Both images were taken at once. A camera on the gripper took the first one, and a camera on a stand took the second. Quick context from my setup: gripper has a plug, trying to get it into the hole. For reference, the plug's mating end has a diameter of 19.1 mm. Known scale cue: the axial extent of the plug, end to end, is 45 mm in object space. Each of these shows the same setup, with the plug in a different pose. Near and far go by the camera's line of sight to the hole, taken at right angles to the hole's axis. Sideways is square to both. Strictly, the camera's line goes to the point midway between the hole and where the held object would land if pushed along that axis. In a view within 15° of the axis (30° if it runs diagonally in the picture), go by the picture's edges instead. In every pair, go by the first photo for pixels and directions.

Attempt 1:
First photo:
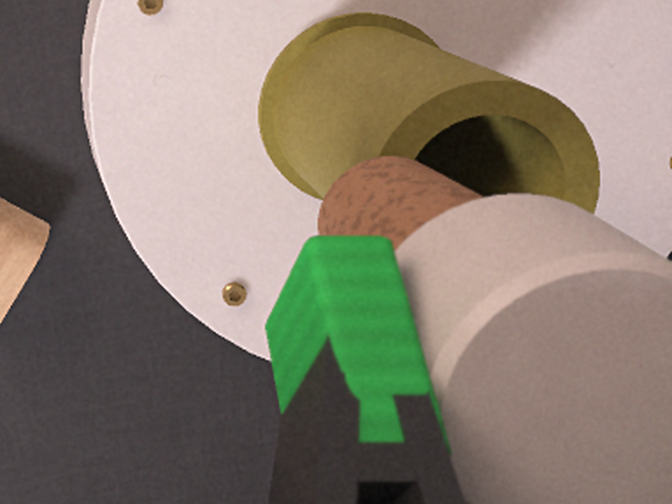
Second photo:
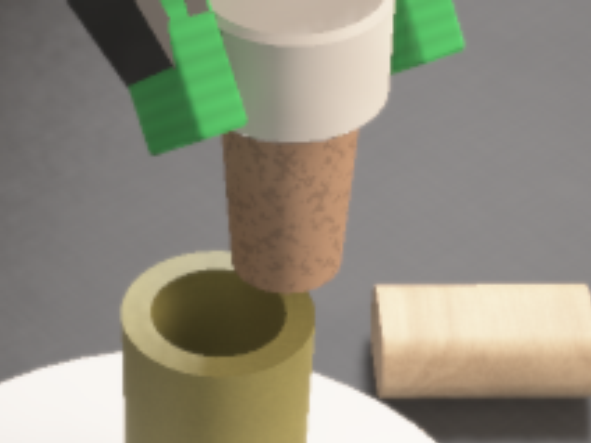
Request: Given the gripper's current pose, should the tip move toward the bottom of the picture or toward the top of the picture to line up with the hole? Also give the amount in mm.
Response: 3 mm up
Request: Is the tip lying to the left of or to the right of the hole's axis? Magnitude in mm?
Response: 13 mm left
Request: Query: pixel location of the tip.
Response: (384, 219)
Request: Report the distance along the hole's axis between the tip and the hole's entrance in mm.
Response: 3 mm

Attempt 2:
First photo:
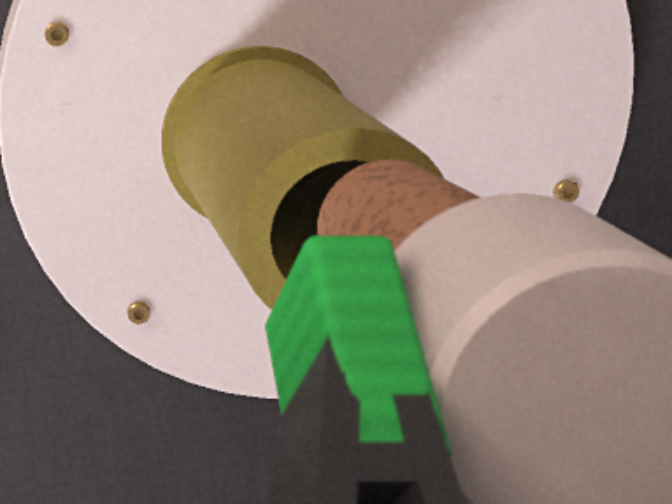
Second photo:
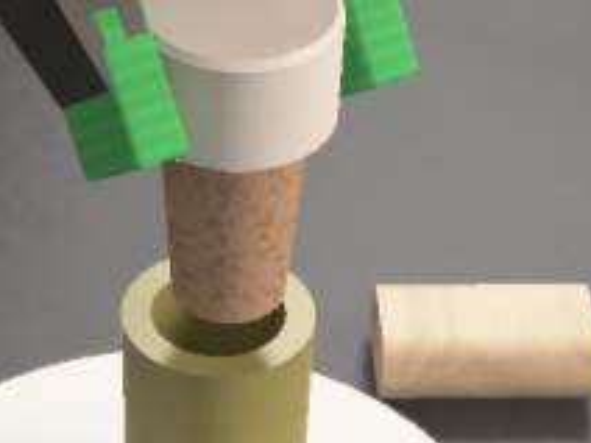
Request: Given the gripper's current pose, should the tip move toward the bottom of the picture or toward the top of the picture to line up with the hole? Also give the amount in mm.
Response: 5 mm down
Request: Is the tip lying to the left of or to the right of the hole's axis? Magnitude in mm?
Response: 1 mm right
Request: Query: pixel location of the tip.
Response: (384, 223)
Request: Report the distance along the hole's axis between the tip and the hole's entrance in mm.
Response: 9 mm

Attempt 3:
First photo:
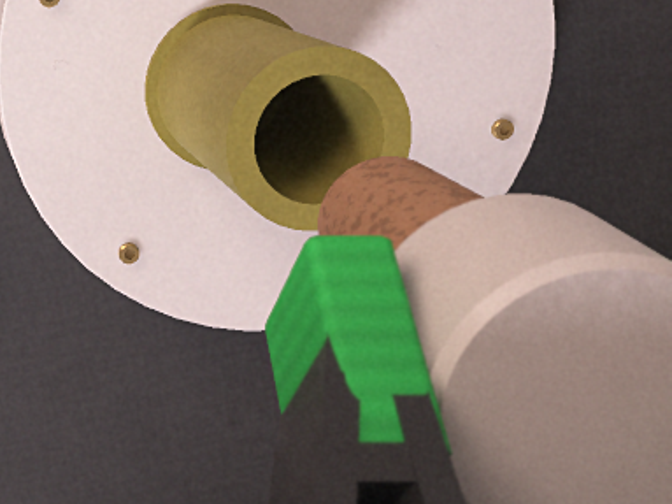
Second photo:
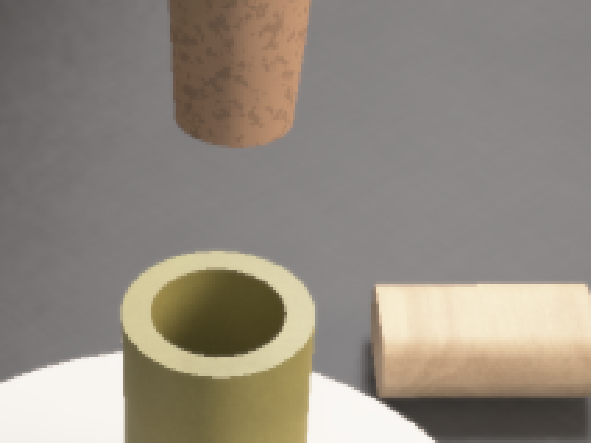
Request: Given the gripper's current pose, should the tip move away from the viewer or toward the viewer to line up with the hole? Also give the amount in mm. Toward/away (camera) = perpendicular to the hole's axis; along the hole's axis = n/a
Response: 1 mm away
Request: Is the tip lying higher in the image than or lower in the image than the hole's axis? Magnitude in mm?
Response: 4 mm lower
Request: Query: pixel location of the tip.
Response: (384, 219)
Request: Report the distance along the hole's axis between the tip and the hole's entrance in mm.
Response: 30 mm
